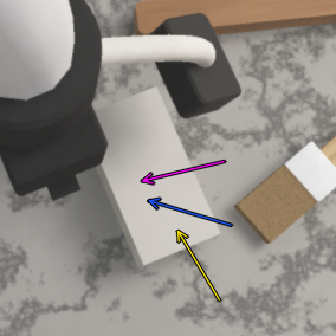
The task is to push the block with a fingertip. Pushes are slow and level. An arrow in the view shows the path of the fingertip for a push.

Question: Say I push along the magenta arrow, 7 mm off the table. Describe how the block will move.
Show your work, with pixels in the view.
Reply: The push goes from (224, 161) to (142, 180).
In the view, it goes mostly left.
The center of mass is at (146, 178).
The push's line passes through the center of mass.
Pushing left, through the center of mass, slides it with almost no turn.
Answer: It slides along with almost no turn.
